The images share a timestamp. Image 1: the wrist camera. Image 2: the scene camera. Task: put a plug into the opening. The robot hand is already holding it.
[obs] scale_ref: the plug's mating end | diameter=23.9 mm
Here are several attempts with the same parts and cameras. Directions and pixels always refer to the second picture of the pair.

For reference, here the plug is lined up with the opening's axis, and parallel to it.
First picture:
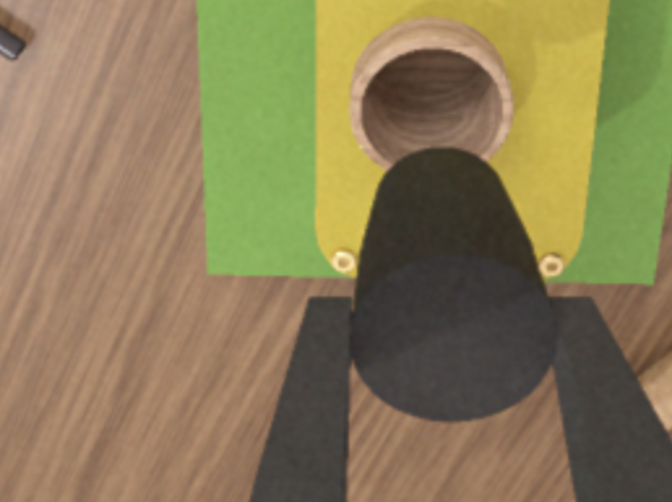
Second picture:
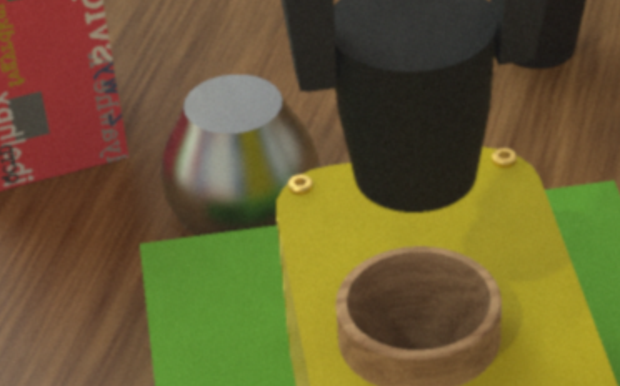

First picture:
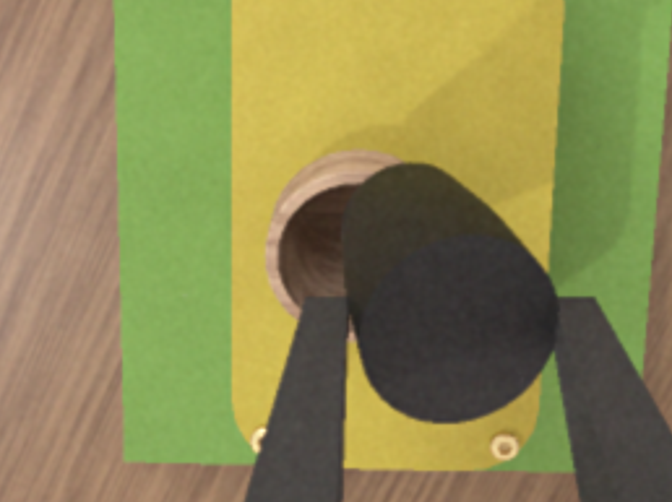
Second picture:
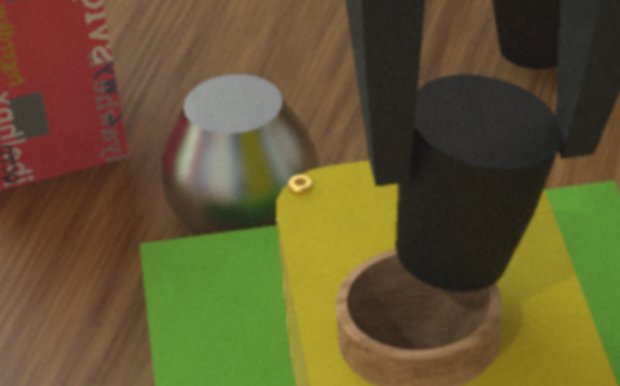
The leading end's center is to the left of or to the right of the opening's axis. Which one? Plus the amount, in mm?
Right, 5.7 mm
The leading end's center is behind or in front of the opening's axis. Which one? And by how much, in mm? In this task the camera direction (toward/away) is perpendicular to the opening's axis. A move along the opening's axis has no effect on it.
Behind, 8.4 mm
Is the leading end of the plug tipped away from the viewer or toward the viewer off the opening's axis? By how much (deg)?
Toward, 1°
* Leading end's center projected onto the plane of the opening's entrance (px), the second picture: (451,266)
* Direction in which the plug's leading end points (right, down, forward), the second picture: [-0.18, 0.72, 0.67]

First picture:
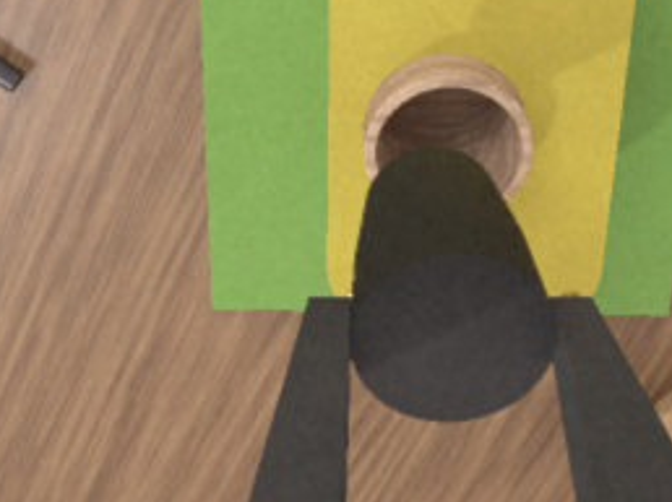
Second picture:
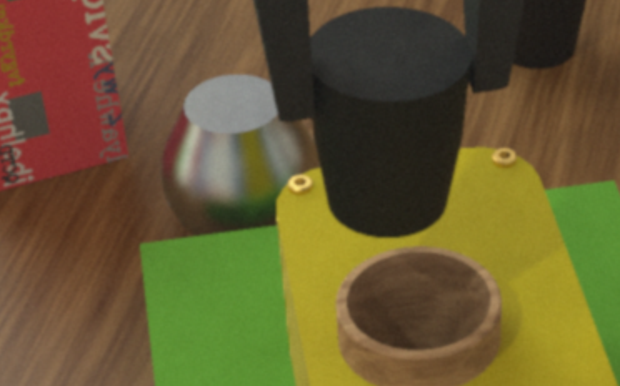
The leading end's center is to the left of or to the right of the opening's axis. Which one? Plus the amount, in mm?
Left, 4.7 mm
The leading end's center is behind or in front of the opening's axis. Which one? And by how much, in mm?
Behind, 2.7 mm
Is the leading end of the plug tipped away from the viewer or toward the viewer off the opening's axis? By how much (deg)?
0°
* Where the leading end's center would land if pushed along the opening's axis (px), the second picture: (390,289)
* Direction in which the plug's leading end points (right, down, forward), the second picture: [-0.01, 0.72, 0.69]
